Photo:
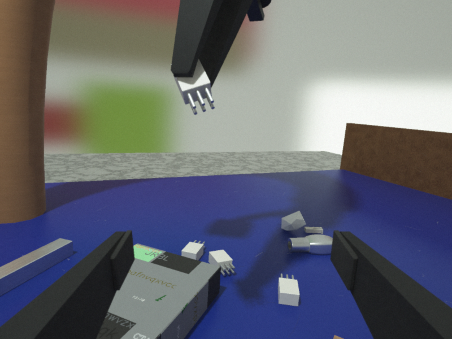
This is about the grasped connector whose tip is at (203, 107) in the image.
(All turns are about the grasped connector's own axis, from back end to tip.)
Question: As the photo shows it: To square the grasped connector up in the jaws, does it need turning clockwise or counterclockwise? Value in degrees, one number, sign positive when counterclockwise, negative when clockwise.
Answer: 20
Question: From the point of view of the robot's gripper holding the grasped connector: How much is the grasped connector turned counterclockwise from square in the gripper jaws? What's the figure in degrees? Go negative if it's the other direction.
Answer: 20
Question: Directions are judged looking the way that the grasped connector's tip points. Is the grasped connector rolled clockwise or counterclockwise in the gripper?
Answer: counterclockwise
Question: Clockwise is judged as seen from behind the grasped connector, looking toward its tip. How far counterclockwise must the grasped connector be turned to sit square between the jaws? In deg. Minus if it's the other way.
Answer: -20
